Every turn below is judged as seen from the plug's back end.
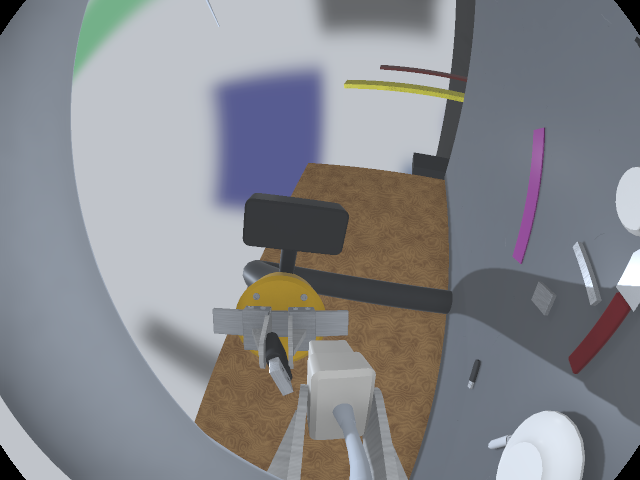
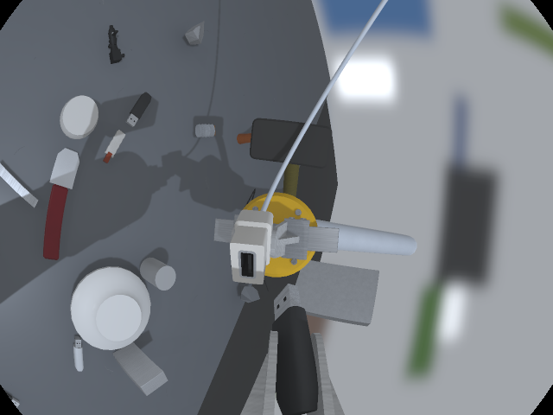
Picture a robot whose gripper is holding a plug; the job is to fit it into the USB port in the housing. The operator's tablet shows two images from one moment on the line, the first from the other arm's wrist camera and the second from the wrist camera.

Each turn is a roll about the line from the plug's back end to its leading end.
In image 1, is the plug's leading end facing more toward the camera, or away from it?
toward

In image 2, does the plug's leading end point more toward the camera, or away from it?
away

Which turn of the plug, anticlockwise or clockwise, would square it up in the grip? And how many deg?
anticlockwise, 24°
